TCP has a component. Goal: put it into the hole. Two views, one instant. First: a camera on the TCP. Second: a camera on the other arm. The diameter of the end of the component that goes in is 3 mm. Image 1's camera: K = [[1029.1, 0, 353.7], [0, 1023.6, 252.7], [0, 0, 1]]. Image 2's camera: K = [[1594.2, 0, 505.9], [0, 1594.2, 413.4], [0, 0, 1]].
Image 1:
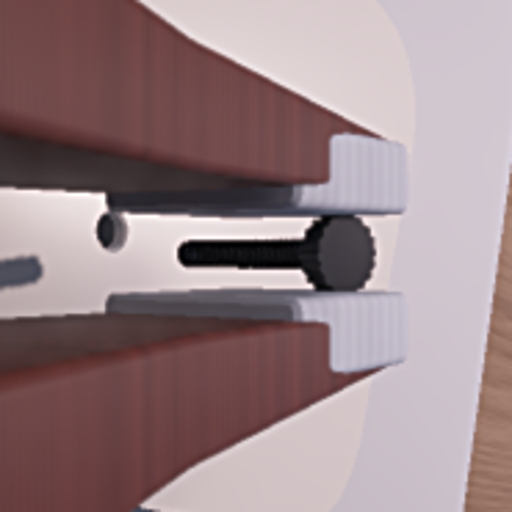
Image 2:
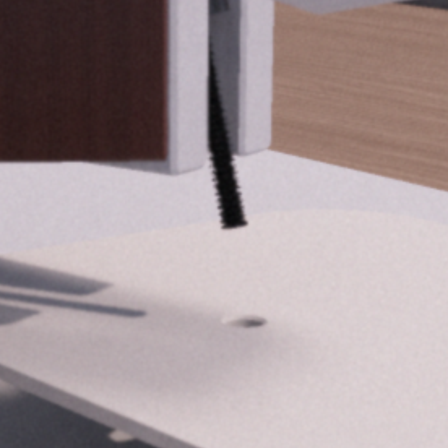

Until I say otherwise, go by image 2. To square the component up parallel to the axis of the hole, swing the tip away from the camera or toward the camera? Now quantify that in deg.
6 degrees away

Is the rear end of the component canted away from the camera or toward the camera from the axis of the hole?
Away

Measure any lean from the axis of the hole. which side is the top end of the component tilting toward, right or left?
left

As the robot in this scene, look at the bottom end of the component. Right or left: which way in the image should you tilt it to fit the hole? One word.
left

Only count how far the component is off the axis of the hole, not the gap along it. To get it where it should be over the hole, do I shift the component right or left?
right

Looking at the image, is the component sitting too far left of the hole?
Yes

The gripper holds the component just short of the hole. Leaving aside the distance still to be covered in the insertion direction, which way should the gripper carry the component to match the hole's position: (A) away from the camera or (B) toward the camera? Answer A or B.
A

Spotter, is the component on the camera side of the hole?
Yes
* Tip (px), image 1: (187, 254)
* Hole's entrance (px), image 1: (112, 230)
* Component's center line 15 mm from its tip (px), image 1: (282, 254)
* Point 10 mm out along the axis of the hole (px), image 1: (182, 229)
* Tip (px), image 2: (234, 227)
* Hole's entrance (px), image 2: (244, 320)
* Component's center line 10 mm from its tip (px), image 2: (215, 130)
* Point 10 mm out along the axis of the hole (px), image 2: (246, 228)
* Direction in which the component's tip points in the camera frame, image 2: [0.15, 0.96, 0.25]
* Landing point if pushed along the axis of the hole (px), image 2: (233, 326)
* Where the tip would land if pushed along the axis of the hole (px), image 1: (112, 253)
